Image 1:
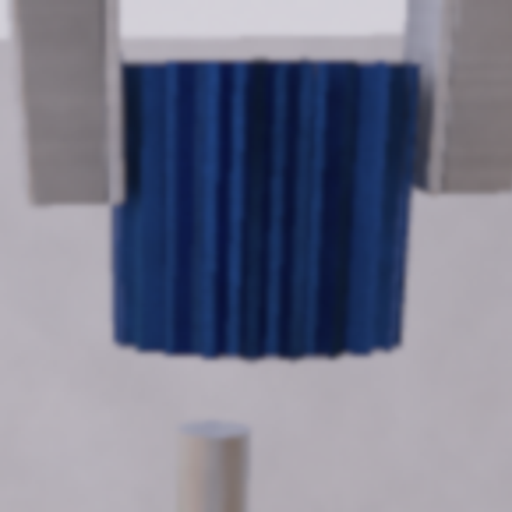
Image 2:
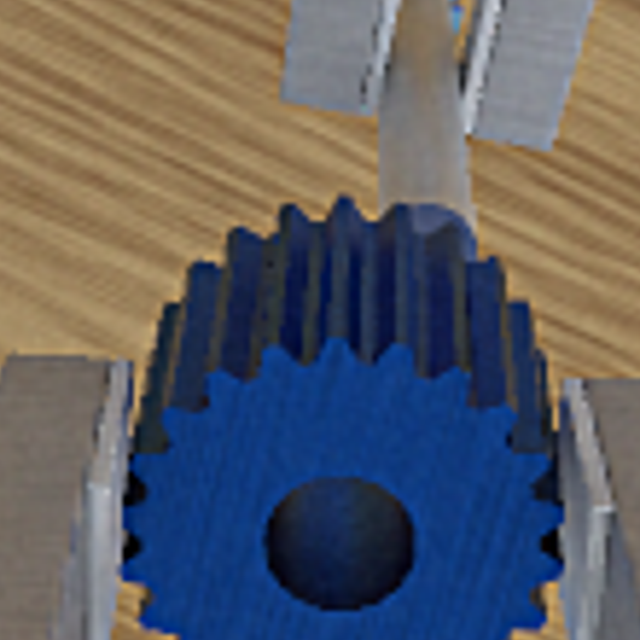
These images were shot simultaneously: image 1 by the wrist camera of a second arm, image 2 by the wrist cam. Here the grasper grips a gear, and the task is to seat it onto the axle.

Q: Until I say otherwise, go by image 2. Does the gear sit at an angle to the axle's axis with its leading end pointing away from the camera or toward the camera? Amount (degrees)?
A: toward, 3°
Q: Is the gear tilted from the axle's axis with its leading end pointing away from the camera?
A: no
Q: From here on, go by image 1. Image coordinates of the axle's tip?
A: (214, 428)
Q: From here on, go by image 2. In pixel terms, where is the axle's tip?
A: (427, 251)
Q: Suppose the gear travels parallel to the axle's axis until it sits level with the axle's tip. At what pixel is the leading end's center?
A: (347, 350)
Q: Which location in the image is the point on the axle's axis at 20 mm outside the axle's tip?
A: (433, 373)
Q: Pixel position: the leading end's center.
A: (346, 384)
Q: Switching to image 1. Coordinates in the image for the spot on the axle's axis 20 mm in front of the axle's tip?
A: (221, 155)
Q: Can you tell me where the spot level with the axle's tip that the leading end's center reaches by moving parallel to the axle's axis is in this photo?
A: (254, 410)
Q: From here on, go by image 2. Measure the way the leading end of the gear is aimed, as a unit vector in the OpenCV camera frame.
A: [0.04, -0.47, 0.88]
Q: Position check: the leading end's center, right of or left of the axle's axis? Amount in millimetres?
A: left, 5 mm
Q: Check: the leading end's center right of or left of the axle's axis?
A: left
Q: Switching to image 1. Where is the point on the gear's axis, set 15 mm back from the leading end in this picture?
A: (262, 141)
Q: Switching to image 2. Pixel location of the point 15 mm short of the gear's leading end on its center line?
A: (342, 498)
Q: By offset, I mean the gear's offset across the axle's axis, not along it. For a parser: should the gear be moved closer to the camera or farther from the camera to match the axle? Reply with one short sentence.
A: It should be moved closer to the camera.
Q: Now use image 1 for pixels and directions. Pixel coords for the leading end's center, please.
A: (256, 342)
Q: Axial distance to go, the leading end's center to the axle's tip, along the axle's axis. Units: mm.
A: 5 mm
